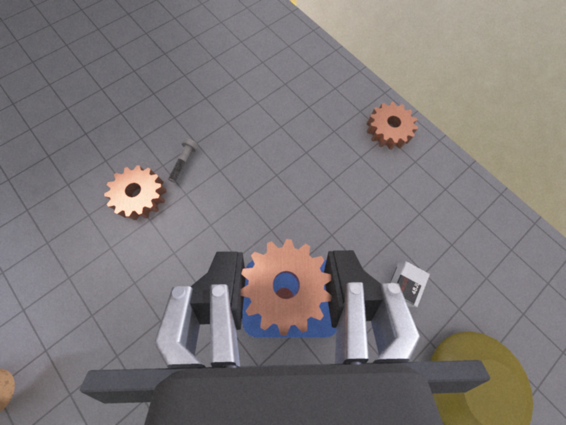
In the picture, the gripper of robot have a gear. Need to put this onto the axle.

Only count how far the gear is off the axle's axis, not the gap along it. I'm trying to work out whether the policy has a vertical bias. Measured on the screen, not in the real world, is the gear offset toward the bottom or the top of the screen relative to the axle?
Top

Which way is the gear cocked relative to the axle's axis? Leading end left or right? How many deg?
0 deg
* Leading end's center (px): (285, 285)
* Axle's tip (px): (284, 297)
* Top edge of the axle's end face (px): (284, 287)
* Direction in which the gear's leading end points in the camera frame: [-0.03, 0.30, 0.95]
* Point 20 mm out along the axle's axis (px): (285, 297)

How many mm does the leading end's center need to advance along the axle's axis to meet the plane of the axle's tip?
Hard to tell when looking along the axis: probably 19 to 35 mm. A side view would help.
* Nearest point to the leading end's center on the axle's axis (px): (286, 297)
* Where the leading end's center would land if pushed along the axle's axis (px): (283, 287)
